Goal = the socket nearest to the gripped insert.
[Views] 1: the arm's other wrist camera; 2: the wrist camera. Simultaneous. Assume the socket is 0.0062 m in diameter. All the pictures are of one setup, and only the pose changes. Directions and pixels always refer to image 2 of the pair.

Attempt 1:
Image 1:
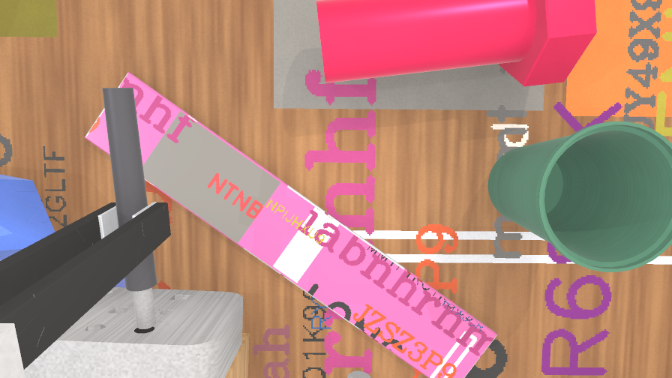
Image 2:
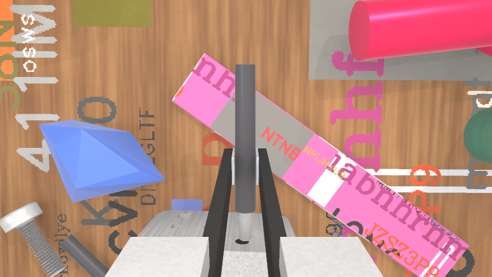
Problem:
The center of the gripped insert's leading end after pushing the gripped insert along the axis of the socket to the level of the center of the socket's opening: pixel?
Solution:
[245, 243]
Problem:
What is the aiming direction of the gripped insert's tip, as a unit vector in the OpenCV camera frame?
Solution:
[0.00, 0.97, 0.24]

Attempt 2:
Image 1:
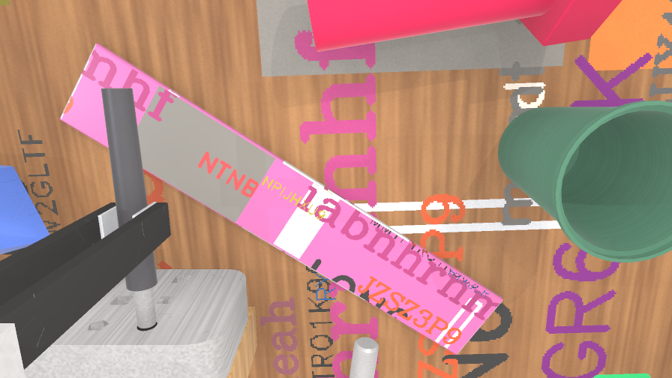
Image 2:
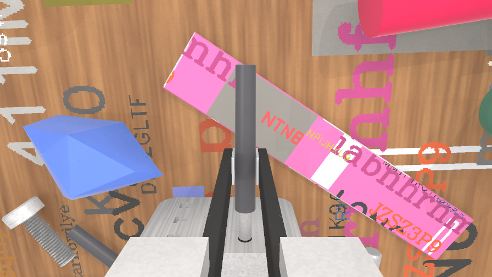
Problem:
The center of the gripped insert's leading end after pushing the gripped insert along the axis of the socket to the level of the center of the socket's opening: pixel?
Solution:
[245, 238]
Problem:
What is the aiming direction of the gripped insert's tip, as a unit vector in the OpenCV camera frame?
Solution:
[0.00, 0.96, 0.26]
